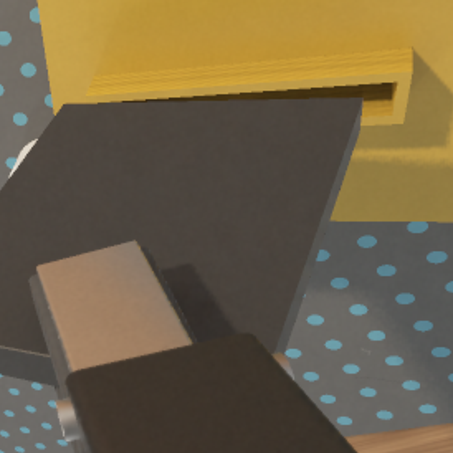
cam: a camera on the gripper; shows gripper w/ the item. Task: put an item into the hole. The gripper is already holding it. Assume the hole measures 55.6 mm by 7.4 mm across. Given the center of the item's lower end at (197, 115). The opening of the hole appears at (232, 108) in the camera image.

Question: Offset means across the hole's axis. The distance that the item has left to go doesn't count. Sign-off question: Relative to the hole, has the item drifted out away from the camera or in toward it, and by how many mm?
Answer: In toward the camera, 5 mm
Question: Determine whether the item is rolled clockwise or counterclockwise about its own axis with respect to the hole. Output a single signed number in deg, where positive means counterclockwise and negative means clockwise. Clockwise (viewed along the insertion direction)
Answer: 1
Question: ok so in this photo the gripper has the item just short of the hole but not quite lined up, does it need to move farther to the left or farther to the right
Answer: farther to the right
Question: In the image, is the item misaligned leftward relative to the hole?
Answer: Yes
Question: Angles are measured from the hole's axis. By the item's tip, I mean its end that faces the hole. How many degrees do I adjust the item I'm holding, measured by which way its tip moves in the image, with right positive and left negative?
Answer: -8°
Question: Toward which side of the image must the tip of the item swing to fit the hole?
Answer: Left
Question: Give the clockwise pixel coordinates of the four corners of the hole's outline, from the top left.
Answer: (95, 103), (397, 81), (392, 115), (98, 130)
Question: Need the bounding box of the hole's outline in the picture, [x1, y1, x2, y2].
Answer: [95, 81, 397, 130]
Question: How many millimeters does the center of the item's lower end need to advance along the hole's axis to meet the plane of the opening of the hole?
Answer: 11 mm
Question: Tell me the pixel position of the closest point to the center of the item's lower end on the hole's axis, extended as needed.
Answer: (225, 138)
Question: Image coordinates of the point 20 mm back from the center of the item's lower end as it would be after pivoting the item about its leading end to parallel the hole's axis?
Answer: (182, 173)
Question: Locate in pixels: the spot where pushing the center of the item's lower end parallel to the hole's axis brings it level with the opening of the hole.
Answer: (205, 87)
